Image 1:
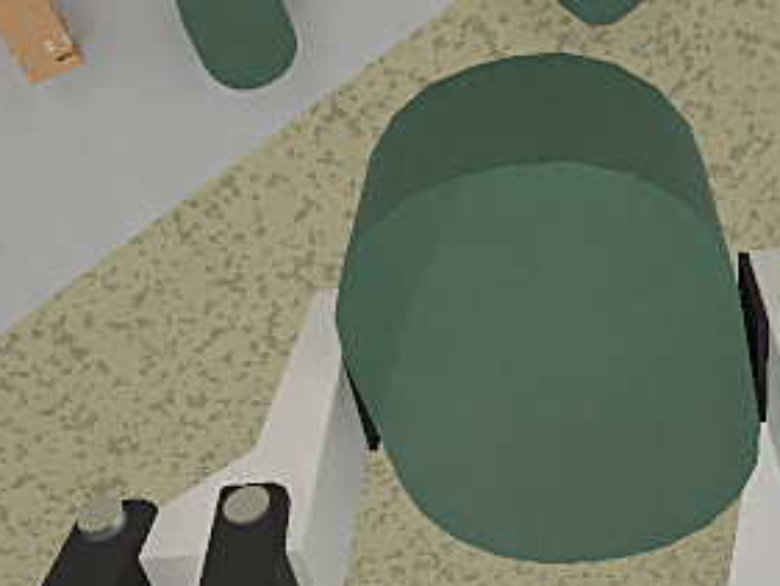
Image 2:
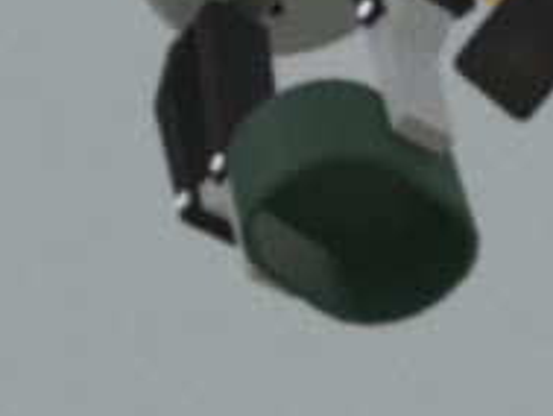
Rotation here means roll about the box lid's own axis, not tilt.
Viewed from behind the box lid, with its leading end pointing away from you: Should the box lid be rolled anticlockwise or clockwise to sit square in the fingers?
Clockwise
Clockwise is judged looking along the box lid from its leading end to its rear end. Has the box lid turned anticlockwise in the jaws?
No
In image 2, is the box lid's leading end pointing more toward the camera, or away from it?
Toward
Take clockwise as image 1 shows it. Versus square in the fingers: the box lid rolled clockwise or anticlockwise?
Anticlockwise
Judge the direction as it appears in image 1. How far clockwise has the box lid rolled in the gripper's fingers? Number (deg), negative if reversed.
-7
